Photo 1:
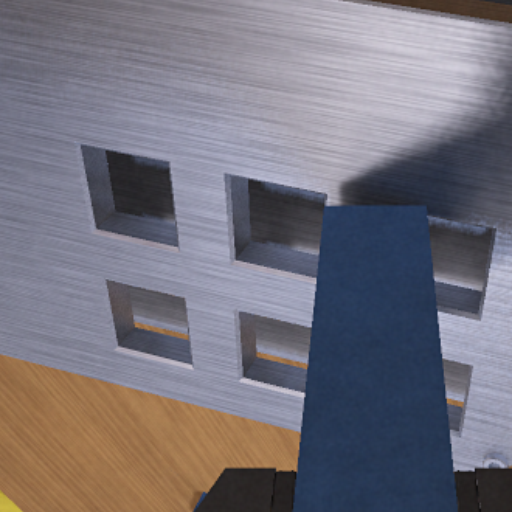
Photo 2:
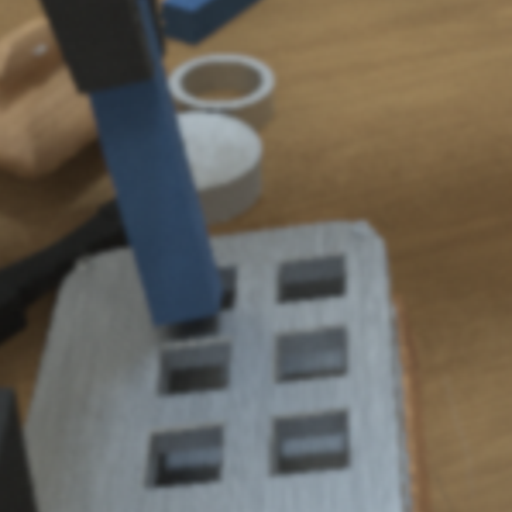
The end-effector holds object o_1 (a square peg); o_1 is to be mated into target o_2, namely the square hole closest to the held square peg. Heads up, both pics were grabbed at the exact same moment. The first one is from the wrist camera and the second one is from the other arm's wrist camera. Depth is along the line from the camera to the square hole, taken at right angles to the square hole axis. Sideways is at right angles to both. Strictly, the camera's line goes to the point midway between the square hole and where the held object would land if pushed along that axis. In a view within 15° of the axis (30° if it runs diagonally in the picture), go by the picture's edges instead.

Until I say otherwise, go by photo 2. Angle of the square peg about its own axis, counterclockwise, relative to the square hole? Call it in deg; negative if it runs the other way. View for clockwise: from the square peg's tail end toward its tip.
4
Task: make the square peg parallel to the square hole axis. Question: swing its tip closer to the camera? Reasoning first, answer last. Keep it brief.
Tip at (188, 307)
30 mm back along its center line: (153, 179)
If it were straight, that would be at (156, 197)
The difference has a component of 23.1 px farther from the camera
At about 2.6 px/mm, that's 23.1 / 2.6 = 8.9 mm
Its tail end leans asin(8.9 / 30) = 17° that way, so its tip points closer to the camera
=> No
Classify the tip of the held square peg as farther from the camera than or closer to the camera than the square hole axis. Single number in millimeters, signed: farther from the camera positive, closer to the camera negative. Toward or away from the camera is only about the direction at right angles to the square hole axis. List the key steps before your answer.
Photo 2: tip at (188, 307), square hole at (202, 290)
Photo 1: tip at (375, 251), square hole at (434, 265)
Let g be the gap along the axis, d the offset away from photo 2's camera, and s the offset to the right in photo 2
s ≈ -4.0 mm
In photo 2 it looks -2.7 mm out along the axis: 0.79 g + 0.61 d + 0.01 s = -2.7
In photo 1 it looks -8.7 mm across the axis (right is positive): 0.86 d + 0.5 s = -8.7
Solving: g = 2.6 mm, d = -7.8 mm
=> -7.8
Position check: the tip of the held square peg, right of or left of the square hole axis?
Left
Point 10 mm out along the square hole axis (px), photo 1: (417, 302)
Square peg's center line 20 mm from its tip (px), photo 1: (375, 329)
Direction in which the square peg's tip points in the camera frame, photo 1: [0.00, -0.62, 0.78]
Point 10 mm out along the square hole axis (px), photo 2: (192, 256)
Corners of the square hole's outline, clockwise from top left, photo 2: (173, 274), (236, 266), (232, 308), (167, 316)
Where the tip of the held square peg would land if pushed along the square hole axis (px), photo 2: (191, 316)
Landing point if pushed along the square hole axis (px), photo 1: (380, 242)
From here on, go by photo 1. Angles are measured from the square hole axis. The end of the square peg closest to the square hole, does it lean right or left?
It leans left.
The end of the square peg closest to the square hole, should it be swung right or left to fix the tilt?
It should be swung right.
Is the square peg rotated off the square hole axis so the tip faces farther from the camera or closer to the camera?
Farther
